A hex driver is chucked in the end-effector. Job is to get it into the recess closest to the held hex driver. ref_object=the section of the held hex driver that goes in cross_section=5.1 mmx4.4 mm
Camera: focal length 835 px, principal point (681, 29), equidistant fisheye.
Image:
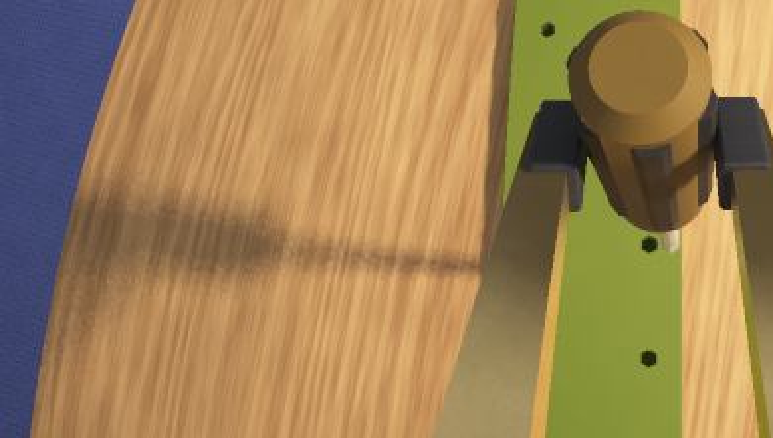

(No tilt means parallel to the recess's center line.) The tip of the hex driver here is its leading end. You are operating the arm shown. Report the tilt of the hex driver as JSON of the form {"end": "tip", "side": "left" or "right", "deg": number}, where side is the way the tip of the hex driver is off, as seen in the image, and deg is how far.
{"end": "tip", "side": "right", "deg": 2}
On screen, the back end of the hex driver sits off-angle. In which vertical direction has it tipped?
Up
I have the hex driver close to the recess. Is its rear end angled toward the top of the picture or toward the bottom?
Top
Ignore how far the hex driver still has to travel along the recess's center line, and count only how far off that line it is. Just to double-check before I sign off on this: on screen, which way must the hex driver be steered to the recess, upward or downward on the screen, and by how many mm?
Upward, 6.2 mm
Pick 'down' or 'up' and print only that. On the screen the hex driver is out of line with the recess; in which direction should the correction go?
up
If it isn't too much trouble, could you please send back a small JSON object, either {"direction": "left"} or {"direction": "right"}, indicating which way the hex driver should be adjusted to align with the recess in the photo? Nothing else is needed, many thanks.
{"direction": "left"}
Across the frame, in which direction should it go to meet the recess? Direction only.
left
